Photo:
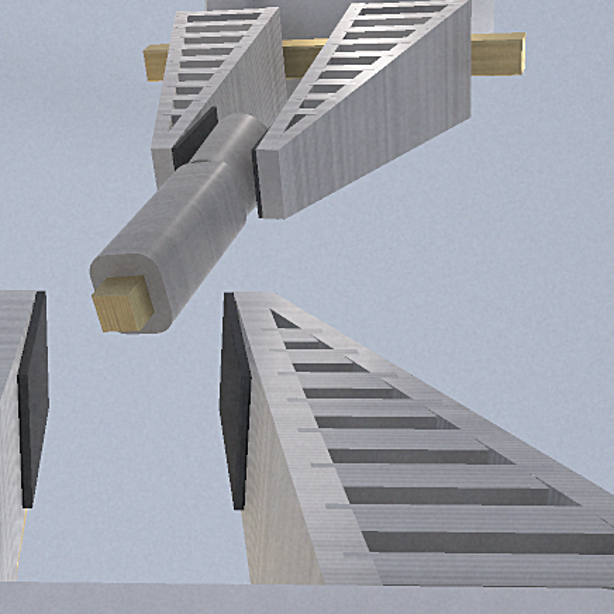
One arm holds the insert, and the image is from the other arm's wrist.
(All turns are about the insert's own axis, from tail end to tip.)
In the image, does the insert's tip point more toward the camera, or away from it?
Toward
